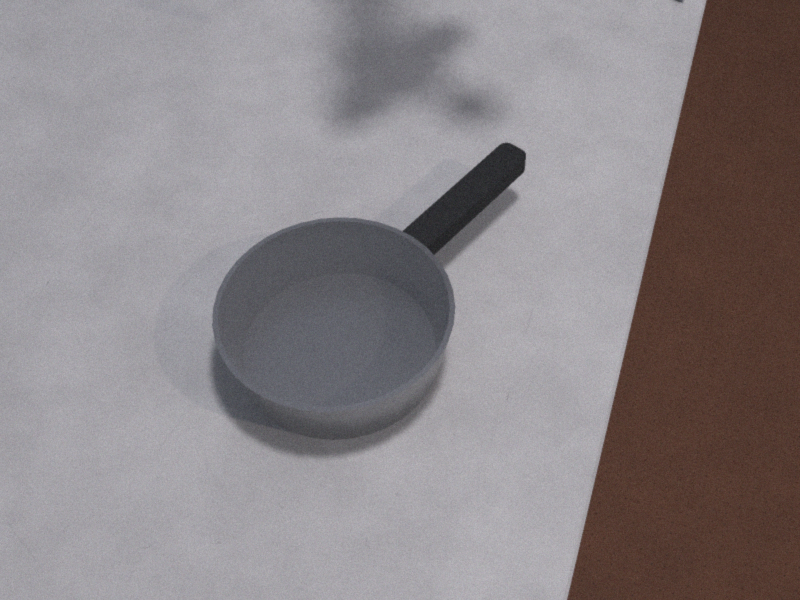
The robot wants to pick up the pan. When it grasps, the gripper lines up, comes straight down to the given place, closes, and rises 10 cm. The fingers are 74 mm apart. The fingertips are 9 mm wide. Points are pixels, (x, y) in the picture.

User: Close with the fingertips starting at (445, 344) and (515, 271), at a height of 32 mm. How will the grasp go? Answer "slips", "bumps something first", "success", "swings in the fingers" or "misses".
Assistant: bumps something first
